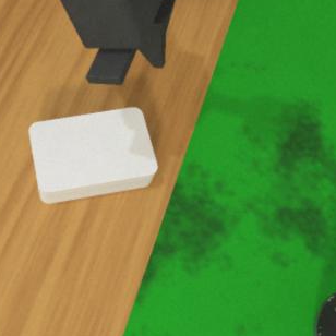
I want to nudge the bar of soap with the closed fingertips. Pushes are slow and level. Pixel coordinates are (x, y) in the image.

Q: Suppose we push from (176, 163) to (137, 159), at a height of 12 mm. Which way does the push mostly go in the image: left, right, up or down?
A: left

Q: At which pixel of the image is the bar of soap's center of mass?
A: (91, 155)

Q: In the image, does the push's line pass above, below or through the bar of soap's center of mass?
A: Through it

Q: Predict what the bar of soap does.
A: It slides along with almost no turn.
